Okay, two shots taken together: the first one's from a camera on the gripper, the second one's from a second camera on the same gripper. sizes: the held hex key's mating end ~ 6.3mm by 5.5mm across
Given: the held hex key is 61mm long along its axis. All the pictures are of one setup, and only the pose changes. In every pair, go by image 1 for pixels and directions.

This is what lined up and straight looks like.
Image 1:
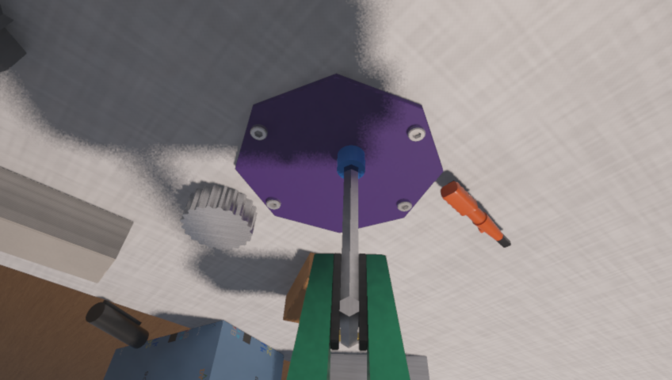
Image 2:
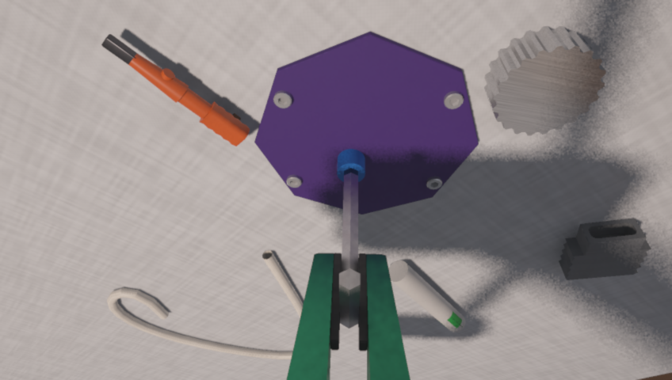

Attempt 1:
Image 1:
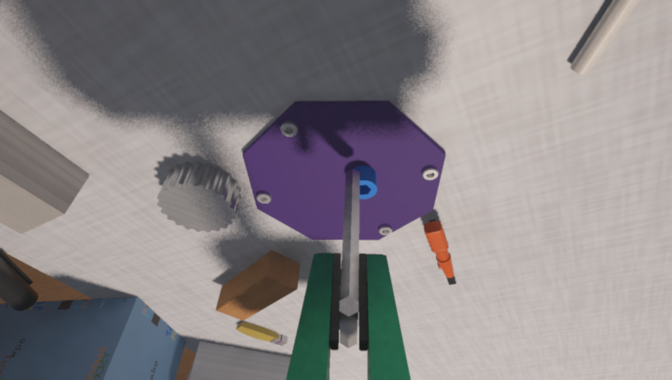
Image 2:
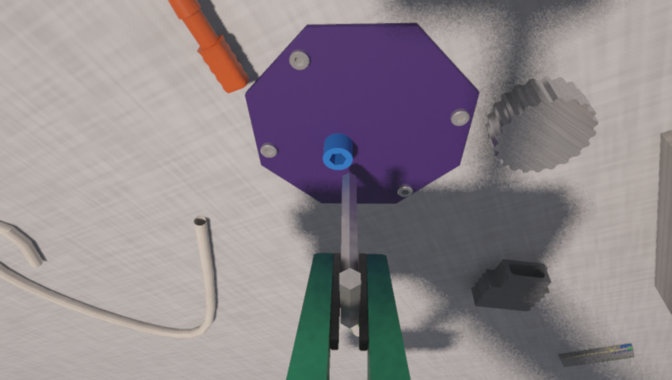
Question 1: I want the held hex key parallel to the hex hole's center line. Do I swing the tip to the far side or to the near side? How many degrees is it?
0°
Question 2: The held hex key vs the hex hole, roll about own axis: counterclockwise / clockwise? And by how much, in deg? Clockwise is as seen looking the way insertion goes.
counterclockwise, 22°
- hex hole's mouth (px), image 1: (363, 189)
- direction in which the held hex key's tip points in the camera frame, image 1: [0.05, -0.73, 0.68]

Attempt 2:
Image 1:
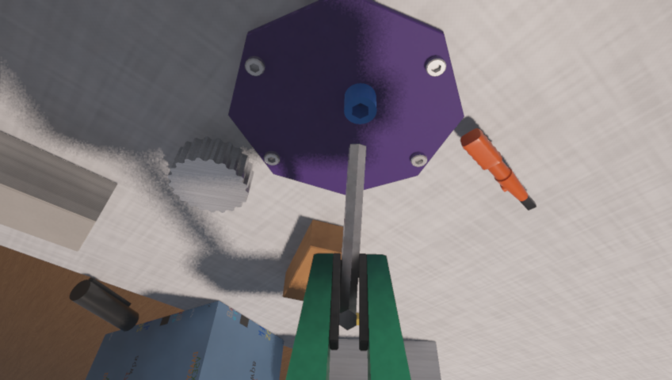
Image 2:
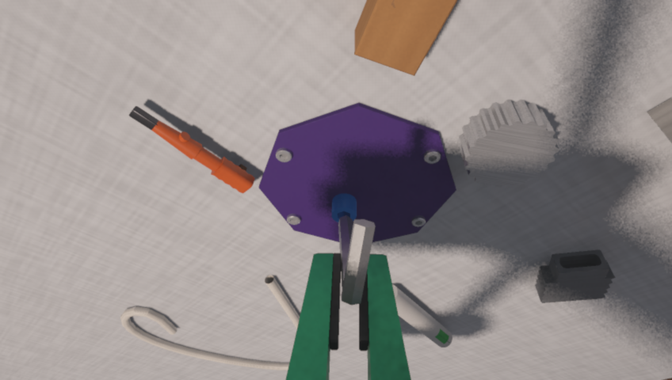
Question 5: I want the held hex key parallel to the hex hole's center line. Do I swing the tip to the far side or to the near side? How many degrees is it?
far side, 32°
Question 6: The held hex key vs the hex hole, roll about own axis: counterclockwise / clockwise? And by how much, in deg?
clockwise, 9°
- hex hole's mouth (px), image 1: (360, 111)
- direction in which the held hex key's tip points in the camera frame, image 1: [0.07, -0.98, 0.19]

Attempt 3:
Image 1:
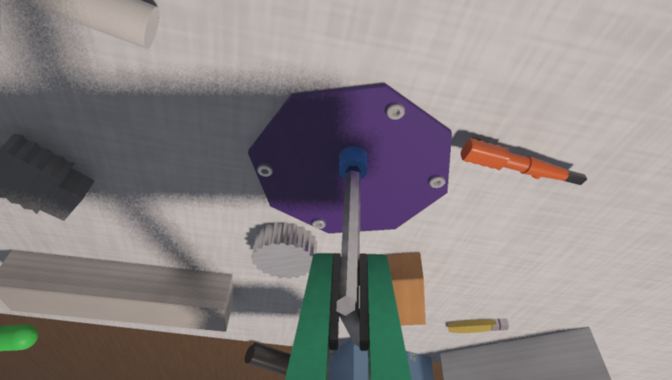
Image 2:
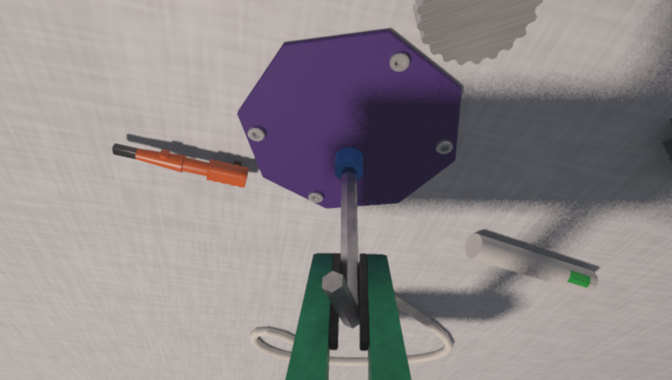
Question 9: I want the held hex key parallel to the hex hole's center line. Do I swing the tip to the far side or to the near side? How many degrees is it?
near side, 1°
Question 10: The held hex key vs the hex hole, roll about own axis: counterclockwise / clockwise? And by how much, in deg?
clockwise, 16°
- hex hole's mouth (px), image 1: (353, 171)
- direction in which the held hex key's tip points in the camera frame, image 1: [0.05, -0.72, 0.69]

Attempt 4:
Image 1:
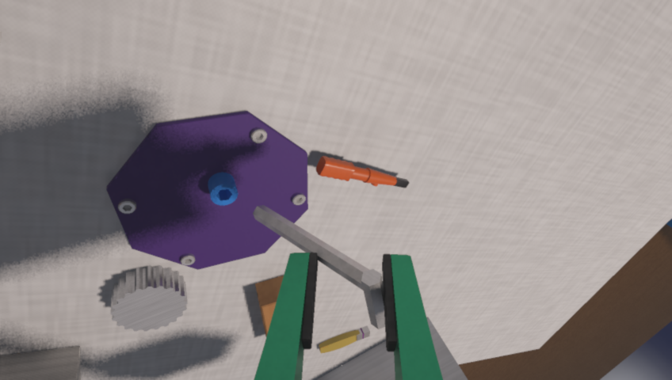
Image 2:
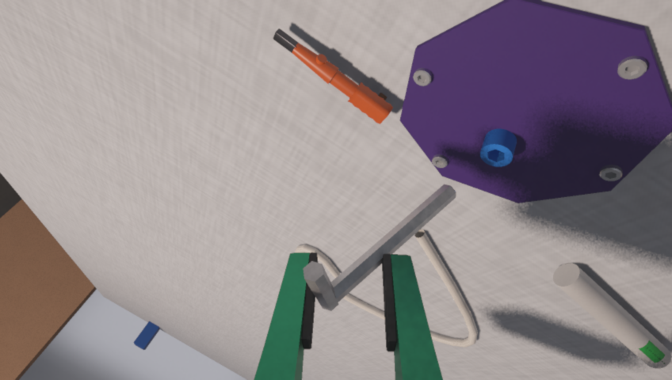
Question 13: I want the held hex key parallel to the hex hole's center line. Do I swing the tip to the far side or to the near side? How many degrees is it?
near side, 7°
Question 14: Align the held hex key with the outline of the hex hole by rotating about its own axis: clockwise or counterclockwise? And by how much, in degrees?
counterclockwise, 12°
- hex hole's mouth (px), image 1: (224, 194)
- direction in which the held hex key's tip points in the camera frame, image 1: [-0.71, -0.34, 0.61]
